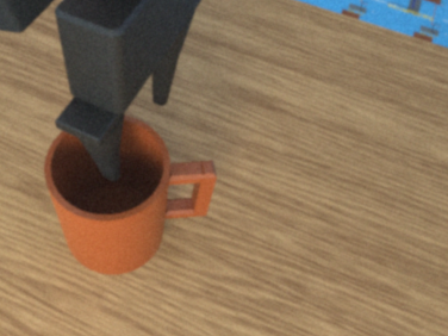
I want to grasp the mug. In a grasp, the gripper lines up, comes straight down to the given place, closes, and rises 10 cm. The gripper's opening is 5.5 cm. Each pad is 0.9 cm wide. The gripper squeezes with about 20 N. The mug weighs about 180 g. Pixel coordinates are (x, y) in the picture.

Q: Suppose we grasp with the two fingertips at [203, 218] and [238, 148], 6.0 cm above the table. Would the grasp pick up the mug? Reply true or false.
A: false
